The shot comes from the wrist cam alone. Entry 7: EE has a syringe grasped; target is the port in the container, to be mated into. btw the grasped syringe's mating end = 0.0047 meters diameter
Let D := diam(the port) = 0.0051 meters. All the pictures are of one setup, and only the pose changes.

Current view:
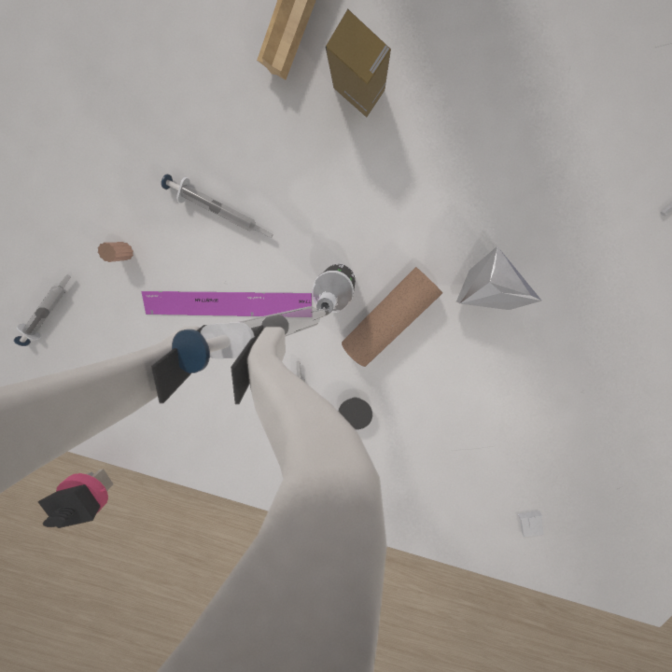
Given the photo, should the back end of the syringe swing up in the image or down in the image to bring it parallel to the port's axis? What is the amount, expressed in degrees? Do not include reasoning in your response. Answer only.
6° down
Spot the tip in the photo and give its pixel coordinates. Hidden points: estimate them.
[325, 312]
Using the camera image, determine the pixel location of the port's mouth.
[324, 306]
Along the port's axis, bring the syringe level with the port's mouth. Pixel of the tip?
[326, 310]
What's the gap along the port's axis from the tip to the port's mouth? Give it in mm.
Can't tell exactly when looking along the axis: about 0 to 8 mm. A side view would settle it.

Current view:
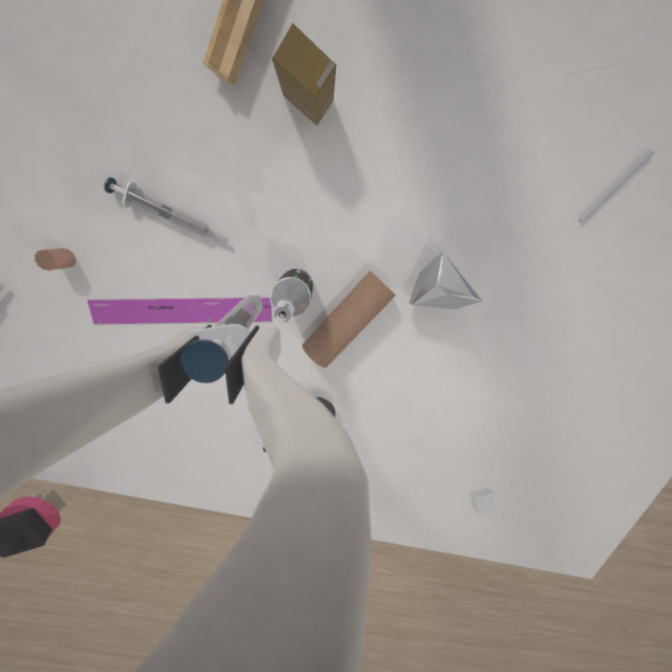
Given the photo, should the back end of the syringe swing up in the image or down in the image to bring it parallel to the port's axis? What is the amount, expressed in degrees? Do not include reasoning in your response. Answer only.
2° down
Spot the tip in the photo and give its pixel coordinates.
[257, 298]
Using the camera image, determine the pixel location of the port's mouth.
[282, 315]
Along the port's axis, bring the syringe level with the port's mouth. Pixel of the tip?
[258, 297]
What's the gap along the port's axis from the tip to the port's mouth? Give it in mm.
2.1 mm

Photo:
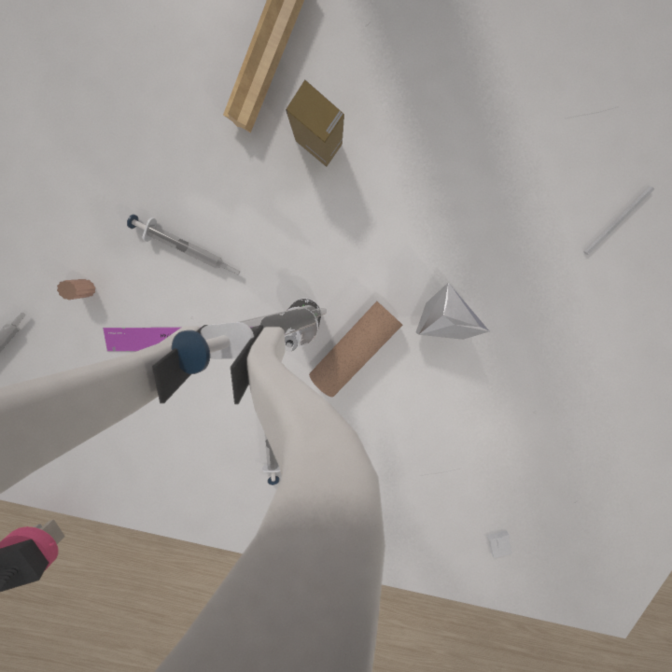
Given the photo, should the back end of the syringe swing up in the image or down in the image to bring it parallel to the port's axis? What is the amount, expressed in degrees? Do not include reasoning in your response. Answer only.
2° down
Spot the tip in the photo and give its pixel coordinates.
[323, 311]
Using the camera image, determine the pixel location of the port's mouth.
[289, 343]
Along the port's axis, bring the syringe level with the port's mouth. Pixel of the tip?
[324, 309]
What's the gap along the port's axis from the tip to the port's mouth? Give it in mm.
6.5 mm

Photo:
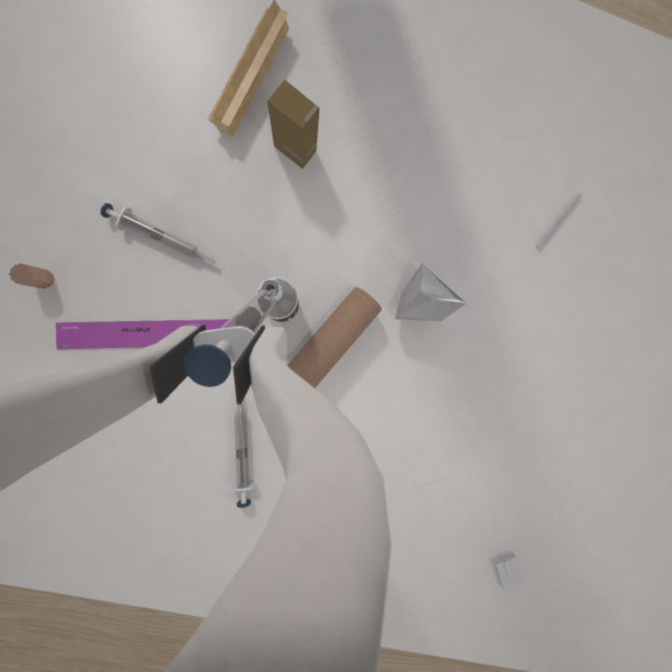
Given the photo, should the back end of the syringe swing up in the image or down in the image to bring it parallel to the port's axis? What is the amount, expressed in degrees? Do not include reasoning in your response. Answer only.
20° up
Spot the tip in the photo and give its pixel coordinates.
[272, 292]
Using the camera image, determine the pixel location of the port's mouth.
[270, 288]
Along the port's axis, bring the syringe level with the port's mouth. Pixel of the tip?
[272, 292]
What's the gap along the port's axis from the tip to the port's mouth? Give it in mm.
Can't tell exactly when looking along the axis: about 0 to 5 mm. A side view would settle it.

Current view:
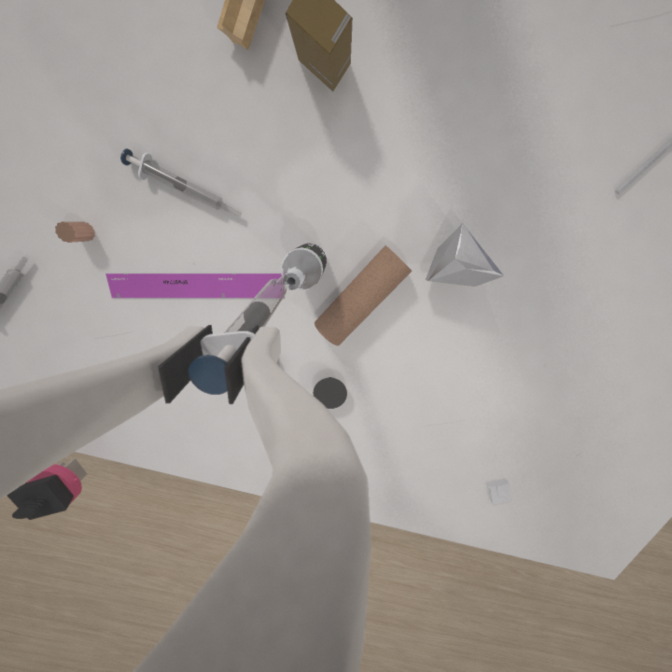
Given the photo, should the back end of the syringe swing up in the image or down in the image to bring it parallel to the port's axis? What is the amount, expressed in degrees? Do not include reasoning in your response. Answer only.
7° up
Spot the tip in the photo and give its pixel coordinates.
[284, 278]
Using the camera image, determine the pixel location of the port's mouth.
[291, 281]
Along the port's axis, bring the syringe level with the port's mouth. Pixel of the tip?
[286, 276]
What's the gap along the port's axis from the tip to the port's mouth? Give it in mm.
Can't tell exactly when looking along the axis: about 0 to 9 mm. A side view would settle it.

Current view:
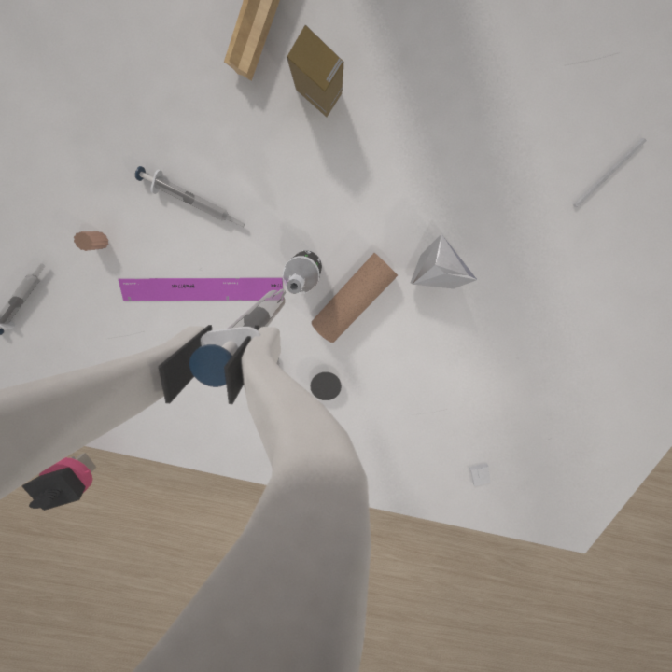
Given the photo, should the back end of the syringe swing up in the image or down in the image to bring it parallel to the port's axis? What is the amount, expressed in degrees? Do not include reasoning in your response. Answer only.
0°
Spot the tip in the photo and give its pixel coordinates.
[282, 292]
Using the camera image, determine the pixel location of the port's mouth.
[294, 286]
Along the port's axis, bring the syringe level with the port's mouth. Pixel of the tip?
[290, 281]
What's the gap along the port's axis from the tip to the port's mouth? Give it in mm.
Can't tell exactly when looking along the axis: about 15 to 37 mm. A side view would settle it.

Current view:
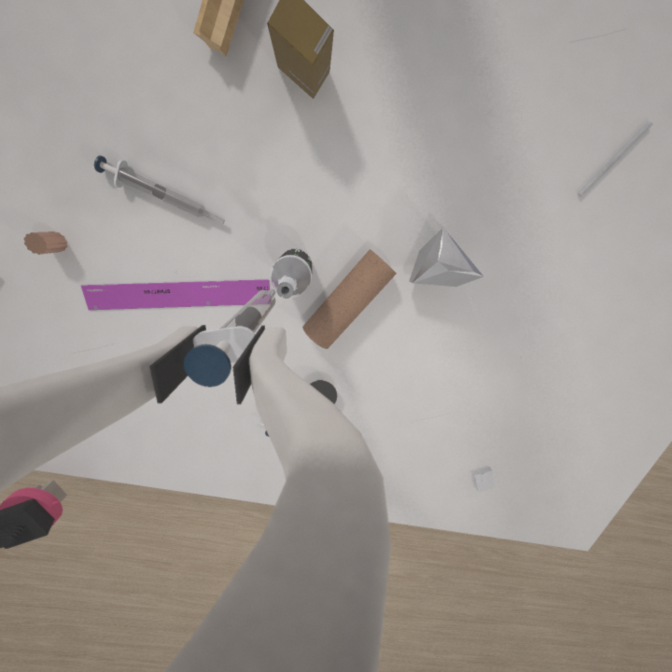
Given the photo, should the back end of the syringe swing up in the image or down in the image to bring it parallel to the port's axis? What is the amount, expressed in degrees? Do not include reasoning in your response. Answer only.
0°
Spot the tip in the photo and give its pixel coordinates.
[272, 292]
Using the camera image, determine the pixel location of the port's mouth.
[285, 290]
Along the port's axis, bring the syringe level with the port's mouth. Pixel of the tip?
[273, 290]
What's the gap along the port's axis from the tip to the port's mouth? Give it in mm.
Can't tell exactly when looking along the axis: about 0 to 8 mm. A side view would settle it.

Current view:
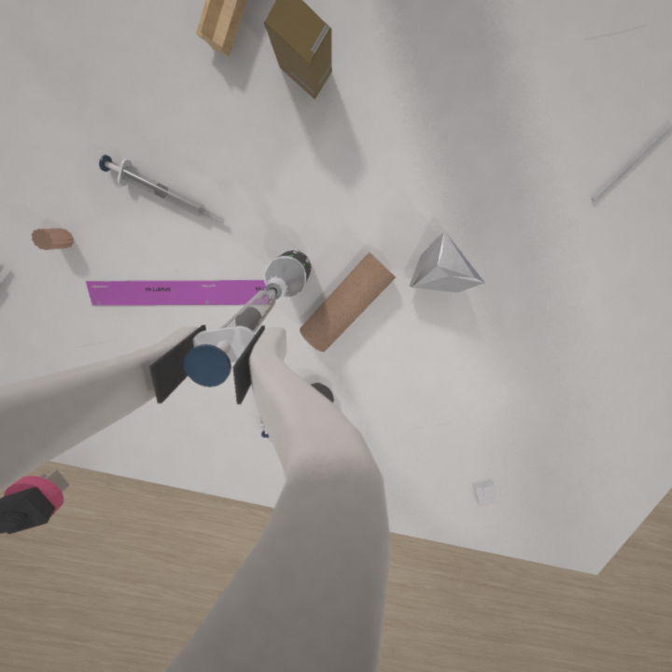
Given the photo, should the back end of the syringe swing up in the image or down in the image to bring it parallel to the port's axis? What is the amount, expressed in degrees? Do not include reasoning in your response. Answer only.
0°
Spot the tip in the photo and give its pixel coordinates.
[272, 292]
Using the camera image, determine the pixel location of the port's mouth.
[272, 291]
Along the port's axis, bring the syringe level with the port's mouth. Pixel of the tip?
[272, 291]
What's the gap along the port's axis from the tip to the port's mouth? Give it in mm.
1.5 mm
